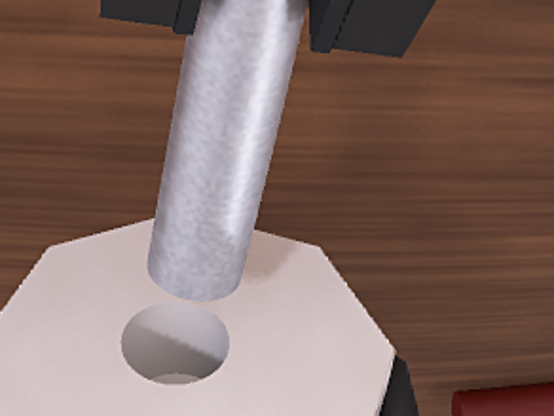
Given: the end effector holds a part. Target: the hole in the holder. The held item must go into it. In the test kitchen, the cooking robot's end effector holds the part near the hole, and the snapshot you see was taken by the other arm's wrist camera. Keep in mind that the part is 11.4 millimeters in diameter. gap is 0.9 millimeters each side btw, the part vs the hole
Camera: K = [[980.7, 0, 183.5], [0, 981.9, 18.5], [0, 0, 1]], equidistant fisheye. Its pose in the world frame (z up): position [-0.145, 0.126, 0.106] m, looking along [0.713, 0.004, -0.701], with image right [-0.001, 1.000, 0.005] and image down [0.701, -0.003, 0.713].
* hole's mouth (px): [175, 341]
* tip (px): [194, 269]
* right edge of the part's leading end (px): [241, 274]
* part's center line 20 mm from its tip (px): [223, 129]
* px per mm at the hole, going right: 8.3
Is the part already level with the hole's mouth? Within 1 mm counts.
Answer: no
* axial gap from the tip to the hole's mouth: 8.5 mm
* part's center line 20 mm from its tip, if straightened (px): [195, 139]
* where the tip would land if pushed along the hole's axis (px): [193, 315]
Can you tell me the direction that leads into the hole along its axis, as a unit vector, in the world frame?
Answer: [0.97, 0.00, 0.23]
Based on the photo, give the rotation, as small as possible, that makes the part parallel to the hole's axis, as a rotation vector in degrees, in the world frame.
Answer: [-2, 6, 9]
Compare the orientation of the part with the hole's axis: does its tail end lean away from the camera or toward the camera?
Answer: away
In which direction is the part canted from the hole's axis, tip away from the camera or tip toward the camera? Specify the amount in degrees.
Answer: toward, 6 degrees
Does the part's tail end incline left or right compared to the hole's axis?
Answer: right
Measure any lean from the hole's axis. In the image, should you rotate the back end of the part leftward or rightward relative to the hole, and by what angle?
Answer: Leftward, 9°
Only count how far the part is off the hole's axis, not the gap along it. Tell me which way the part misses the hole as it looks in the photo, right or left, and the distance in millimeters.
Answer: Right, 2.3 millimeters
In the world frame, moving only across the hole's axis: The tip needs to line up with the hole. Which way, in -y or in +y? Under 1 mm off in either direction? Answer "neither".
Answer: -y
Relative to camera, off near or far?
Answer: Far
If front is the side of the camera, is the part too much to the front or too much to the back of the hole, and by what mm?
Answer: Too much to the back, 4.3 mm.
